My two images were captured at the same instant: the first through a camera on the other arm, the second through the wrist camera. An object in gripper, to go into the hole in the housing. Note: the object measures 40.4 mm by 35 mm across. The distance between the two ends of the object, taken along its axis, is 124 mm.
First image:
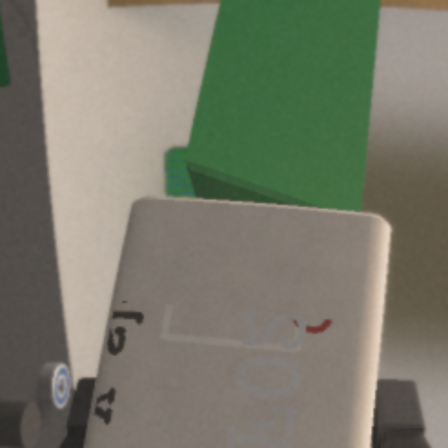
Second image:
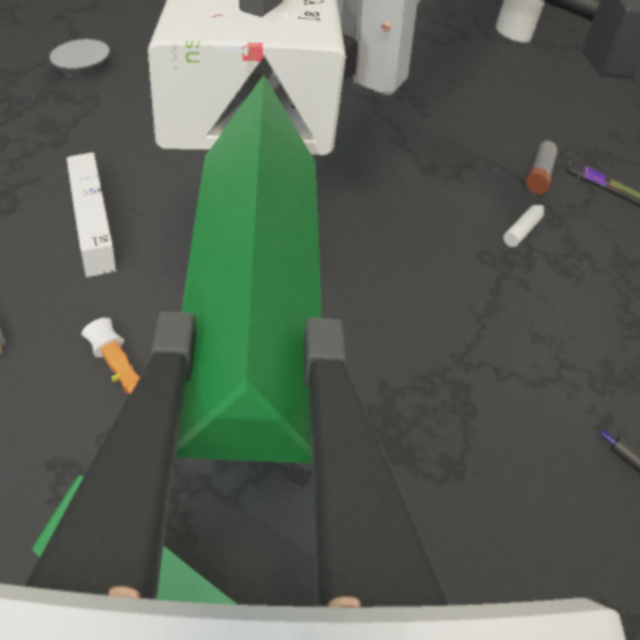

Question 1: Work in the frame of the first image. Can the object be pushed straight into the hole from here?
Yes. It's lined up and straight, so push it straight in.
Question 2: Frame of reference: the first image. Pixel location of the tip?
(251, 216)
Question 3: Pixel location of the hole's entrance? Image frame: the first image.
(244, 263)
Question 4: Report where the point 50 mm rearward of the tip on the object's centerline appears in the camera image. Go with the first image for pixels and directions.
(280, 42)
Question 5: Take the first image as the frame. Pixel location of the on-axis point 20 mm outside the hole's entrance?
(257, 182)
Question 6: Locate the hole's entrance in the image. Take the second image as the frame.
(261, 112)
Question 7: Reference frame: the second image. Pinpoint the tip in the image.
(261, 129)
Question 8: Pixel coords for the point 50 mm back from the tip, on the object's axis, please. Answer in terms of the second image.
(256, 222)
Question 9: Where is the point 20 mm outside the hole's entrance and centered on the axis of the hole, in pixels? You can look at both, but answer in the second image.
(260, 143)
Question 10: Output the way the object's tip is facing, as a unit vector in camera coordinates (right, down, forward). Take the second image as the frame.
[0.02, -0.82, 0.58]
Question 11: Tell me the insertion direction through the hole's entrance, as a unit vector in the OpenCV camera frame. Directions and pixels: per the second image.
[0.02, -0.82, 0.58]
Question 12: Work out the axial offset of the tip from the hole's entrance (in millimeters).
11 mm
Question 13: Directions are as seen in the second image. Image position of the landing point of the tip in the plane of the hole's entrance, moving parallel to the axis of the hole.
(262, 113)
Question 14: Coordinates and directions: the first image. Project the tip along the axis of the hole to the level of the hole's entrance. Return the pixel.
(243, 262)
